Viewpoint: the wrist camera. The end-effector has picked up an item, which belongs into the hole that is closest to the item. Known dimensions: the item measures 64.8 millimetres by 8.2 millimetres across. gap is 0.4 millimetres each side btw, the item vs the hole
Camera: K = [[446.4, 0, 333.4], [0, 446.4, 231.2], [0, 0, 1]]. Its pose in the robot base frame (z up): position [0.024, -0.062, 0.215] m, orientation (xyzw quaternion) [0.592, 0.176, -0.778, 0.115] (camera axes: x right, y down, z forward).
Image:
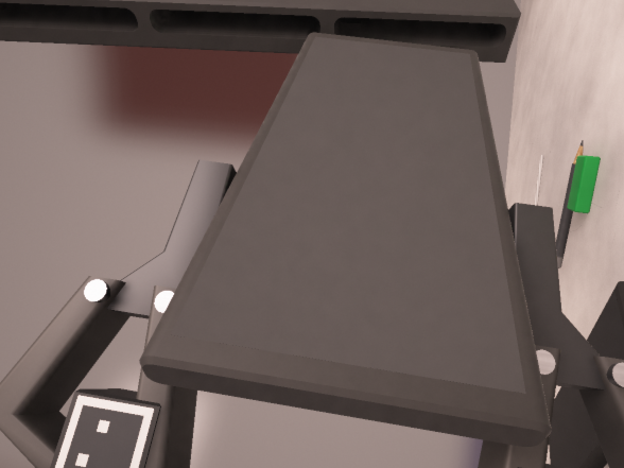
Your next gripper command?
Swing the item's tail end 5.0° to the right and 5.9° away from the viewer, pivoting on its tip. Shift the item 11.5 mm to the right and 1.2 mm toward the viewer. Then push it straight in.
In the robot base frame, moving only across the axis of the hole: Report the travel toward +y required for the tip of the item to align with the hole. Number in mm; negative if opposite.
3.8
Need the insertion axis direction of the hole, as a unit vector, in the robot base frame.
[-0.89, 0.41, 0.22]
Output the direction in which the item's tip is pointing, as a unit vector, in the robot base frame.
[-0.93, 0.33, 0.12]
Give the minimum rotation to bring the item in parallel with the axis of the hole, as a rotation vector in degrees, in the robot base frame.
[1, 6, -5]
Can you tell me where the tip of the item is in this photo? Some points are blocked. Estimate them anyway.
(390, 51)
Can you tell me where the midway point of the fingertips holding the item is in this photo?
(369, 192)
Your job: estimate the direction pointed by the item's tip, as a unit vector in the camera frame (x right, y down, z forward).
[0.15, -0.68, 0.71]
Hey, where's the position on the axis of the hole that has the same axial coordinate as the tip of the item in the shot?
(421, 41)
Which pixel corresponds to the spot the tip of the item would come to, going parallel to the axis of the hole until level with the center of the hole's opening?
(390, 42)
